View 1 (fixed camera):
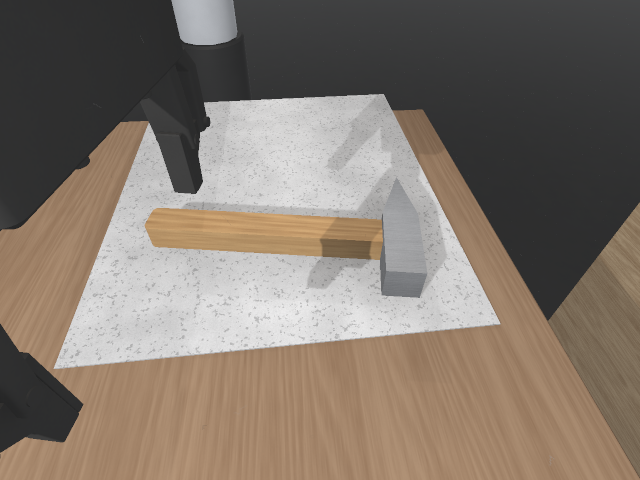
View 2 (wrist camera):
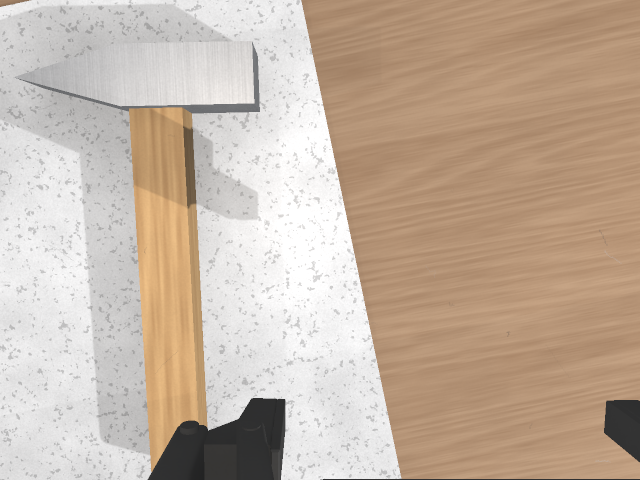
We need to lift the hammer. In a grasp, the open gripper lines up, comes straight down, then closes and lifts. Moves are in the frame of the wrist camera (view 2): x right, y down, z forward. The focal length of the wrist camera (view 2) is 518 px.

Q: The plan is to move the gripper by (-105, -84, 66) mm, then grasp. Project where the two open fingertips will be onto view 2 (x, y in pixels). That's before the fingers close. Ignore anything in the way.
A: (47, 161) and (272, 165)

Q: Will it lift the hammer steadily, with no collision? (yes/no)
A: yes
